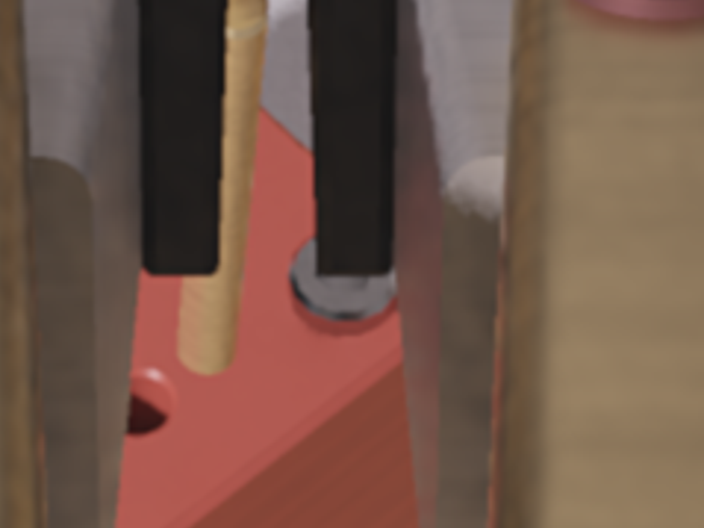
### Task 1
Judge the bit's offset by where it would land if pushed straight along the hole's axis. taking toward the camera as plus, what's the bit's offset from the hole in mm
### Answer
+1.9 mm

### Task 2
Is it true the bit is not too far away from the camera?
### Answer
Yes

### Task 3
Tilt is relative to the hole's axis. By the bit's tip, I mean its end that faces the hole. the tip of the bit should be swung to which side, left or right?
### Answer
right

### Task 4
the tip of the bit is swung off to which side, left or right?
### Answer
left

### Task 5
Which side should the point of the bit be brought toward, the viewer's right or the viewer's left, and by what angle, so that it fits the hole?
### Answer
The viewer's right, 4°

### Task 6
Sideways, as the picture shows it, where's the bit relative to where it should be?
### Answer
Too far right

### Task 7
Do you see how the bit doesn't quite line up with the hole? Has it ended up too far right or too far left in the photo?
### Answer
It's ended up too far right.

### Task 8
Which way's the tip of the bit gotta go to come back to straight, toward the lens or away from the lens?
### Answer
Away

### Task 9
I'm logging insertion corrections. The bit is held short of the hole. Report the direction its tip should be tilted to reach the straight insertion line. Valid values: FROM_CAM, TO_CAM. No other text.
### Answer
FROM_CAM

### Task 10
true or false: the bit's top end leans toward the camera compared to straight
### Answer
false
